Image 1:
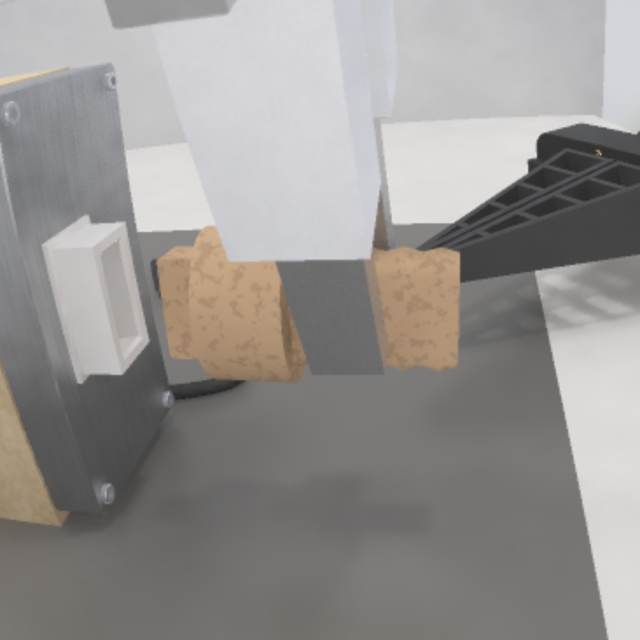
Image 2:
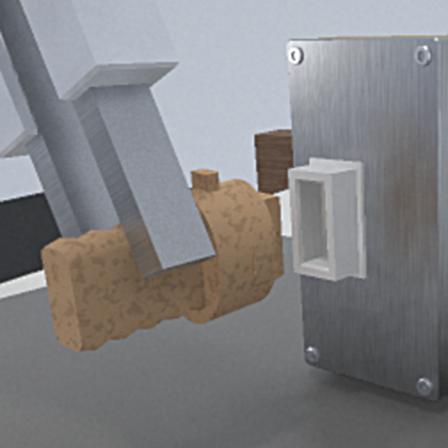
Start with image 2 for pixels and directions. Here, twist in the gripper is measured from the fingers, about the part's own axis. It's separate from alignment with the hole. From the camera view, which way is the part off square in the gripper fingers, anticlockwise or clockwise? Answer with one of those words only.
clockwise
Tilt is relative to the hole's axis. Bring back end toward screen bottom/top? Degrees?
Toward screen top, 1.7°
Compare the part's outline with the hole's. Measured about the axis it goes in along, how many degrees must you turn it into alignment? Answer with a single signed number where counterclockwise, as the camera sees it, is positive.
+2.7 degrees
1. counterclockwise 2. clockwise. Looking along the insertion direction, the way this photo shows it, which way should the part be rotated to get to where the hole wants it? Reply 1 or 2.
1
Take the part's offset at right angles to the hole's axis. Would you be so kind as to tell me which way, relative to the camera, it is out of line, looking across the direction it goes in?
Away from the camera
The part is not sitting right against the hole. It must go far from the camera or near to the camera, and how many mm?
Near to the camera, by 3.0 mm.
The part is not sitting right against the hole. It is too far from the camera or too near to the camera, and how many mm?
Too far from the camera, by 3.0 mm.
